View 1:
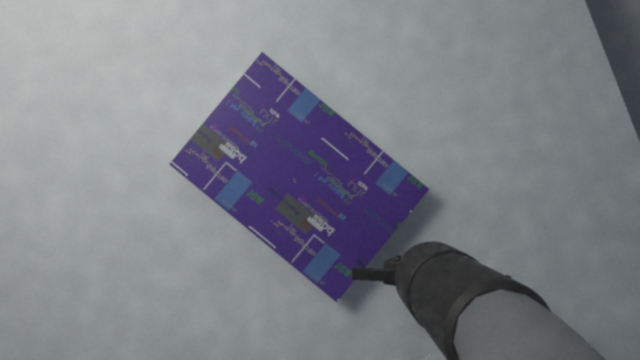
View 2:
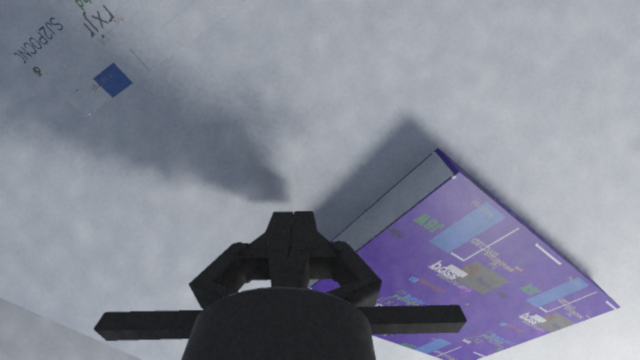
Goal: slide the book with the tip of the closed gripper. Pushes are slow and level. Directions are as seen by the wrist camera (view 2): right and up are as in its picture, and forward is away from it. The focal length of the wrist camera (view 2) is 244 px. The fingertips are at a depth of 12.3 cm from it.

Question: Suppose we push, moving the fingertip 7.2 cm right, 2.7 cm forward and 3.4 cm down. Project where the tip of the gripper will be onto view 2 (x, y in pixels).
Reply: [415, 270]

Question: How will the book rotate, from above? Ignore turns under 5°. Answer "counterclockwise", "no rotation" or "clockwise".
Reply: no rotation
